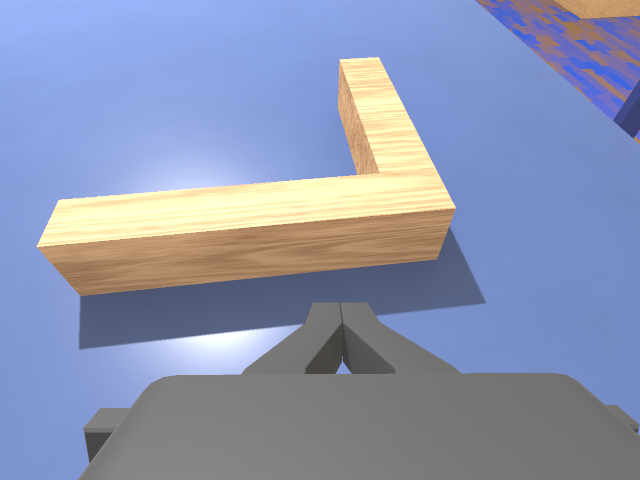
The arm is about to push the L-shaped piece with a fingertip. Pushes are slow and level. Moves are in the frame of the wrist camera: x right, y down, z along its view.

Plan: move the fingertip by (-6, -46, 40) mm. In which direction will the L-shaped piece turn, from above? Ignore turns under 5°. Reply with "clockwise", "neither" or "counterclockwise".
neither
